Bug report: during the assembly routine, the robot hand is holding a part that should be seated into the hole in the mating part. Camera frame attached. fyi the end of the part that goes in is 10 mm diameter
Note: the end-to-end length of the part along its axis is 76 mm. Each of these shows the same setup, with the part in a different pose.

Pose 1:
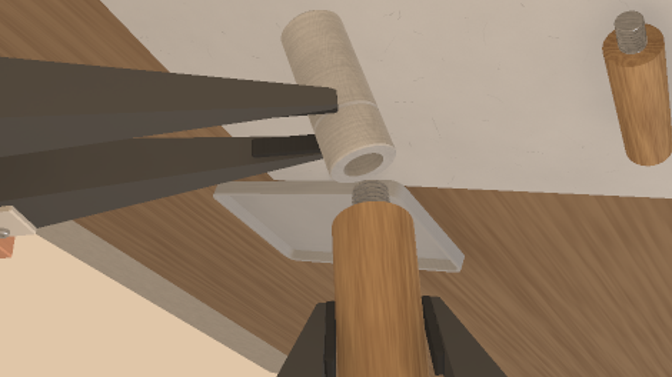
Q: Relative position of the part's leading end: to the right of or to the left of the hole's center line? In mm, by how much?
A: Left, 0.9 mm
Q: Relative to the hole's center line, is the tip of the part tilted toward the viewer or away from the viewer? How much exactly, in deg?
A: Away, 17.2 degrees
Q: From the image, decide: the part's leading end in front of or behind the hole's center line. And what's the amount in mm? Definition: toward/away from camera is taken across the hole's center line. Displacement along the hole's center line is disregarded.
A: Behind, 3.9 mm
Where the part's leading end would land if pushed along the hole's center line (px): (362, 172)

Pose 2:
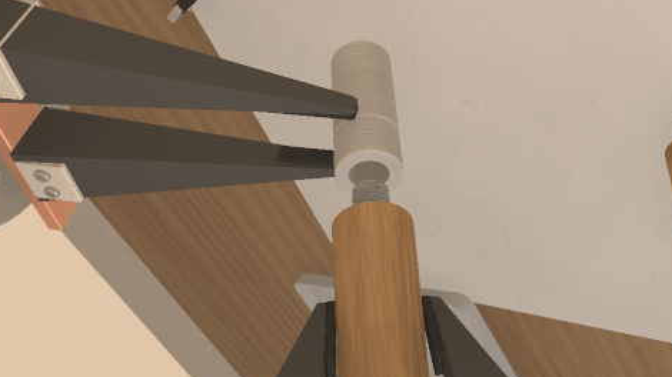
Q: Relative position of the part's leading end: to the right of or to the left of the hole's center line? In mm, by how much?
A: 0.0 mm
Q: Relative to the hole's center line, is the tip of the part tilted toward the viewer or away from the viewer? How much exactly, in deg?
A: 0.0 degrees
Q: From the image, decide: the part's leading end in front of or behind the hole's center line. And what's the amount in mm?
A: 0.0 mm
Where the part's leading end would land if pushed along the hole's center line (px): (369, 174)

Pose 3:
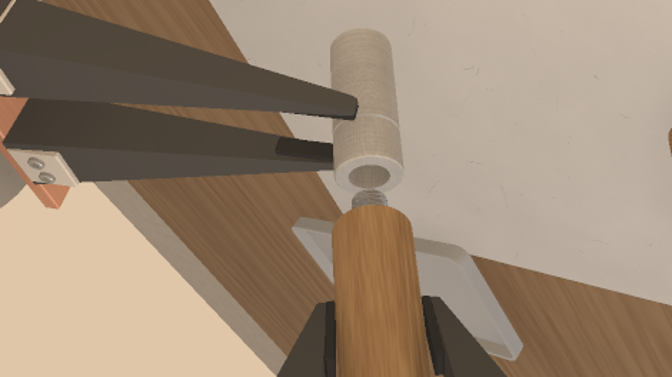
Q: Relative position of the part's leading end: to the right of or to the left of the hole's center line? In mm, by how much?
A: Left, 0.5 mm
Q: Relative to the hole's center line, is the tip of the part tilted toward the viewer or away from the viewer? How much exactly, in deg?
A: Away, 14.2 degrees
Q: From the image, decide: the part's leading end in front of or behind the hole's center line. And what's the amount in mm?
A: Behind, 5.6 mm
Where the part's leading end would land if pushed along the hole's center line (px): (368, 188)

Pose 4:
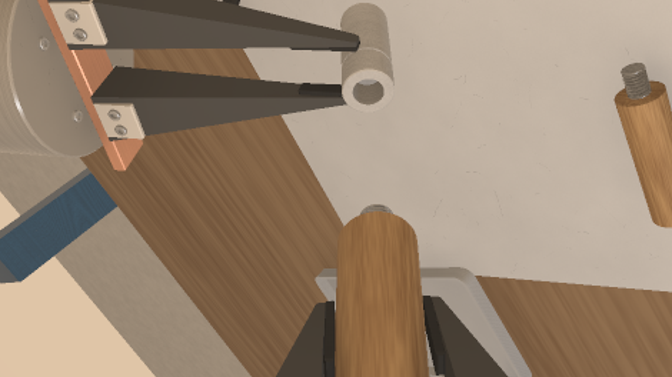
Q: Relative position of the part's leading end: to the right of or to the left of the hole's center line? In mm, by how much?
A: 0.0 mm
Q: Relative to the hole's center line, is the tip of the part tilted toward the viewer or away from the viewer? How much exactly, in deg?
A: Away, 11.3 degrees
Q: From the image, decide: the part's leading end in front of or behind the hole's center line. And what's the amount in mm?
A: In front, 7.3 mm
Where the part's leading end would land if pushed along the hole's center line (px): (367, 74)

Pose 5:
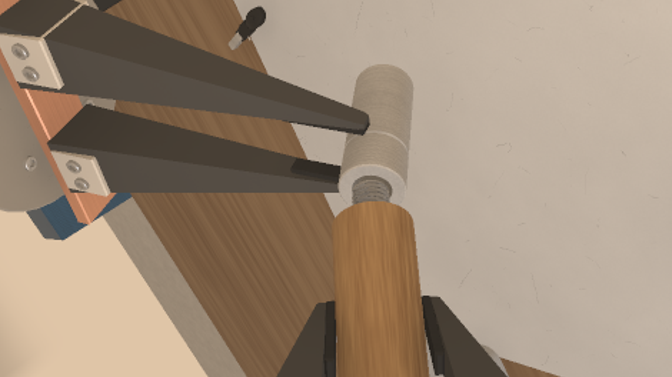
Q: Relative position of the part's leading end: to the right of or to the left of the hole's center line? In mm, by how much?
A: Left, 0.5 mm
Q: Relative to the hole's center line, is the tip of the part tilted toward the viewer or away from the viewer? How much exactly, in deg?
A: Toward, 4.1 degrees
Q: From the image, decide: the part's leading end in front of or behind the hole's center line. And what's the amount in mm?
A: In front, 3.9 mm
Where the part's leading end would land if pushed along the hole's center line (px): (371, 179)

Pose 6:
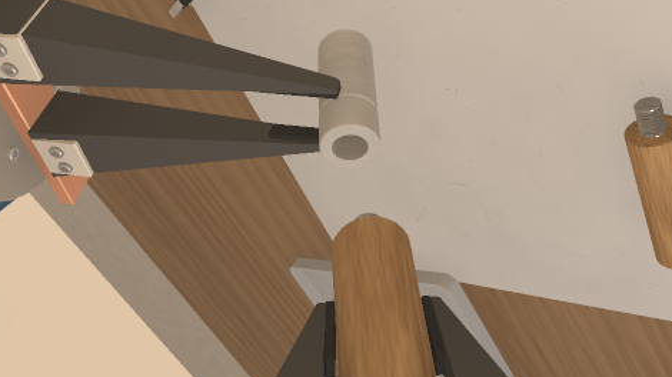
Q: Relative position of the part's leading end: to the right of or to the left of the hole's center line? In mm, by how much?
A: Right, 3.9 mm
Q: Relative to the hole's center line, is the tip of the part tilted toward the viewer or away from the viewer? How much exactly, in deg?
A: Away, 21.9 degrees
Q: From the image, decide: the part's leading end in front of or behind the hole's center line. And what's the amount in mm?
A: Behind, 1.0 mm
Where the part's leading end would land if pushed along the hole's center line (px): (363, 149)

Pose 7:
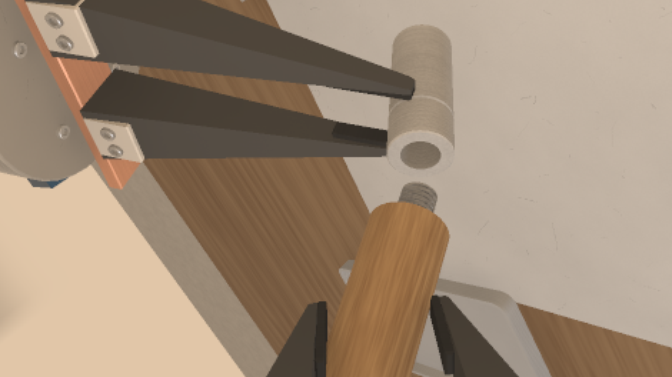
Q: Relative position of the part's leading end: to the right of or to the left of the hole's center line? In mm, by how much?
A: 0.0 mm
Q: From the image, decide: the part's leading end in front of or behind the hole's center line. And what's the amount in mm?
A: Behind, 1.6 mm
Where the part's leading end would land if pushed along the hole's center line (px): (420, 159)

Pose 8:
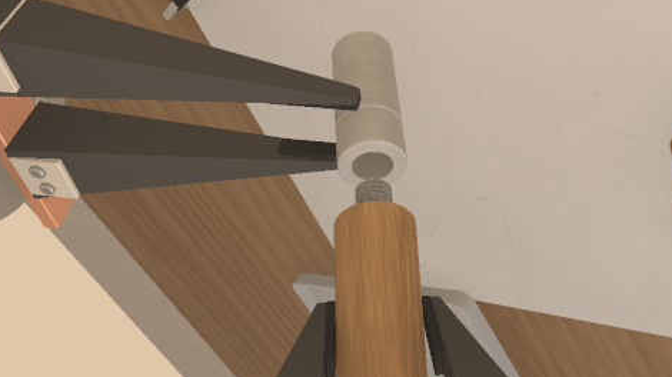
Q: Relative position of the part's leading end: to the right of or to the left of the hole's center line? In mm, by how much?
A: Left, 0.4 mm
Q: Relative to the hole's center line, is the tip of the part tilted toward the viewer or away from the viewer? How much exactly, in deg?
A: Toward, 0.7 degrees
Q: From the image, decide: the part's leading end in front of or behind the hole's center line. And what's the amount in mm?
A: Behind, 4.1 mm
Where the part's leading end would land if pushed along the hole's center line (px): (372, 176)
